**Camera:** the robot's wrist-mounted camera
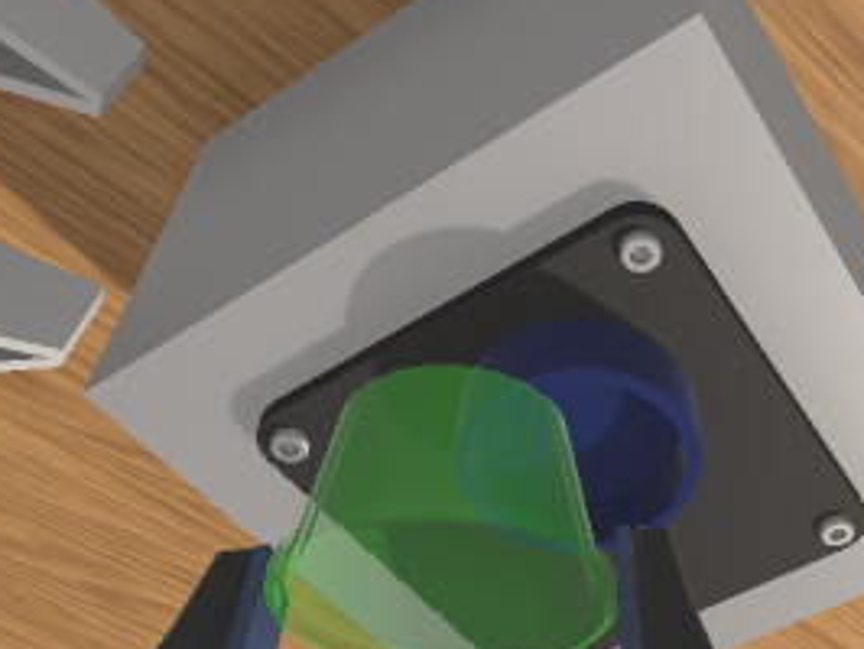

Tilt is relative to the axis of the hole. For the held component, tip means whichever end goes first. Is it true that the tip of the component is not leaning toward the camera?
No
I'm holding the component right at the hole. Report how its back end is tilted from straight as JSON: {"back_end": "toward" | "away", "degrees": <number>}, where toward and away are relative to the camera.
{"back_end": "away", "degrees": 15.3}
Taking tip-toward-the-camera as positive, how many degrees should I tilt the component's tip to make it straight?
-15.3 degrees
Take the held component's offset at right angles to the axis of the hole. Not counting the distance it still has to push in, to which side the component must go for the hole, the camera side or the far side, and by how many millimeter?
To the far side, 20.2 mm.
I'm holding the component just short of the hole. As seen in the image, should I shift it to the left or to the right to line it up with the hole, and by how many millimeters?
To the right, 16.0 mm
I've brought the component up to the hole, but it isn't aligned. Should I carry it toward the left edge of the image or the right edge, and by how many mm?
The right edge, 16.0 mm
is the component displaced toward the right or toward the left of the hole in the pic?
toward the left
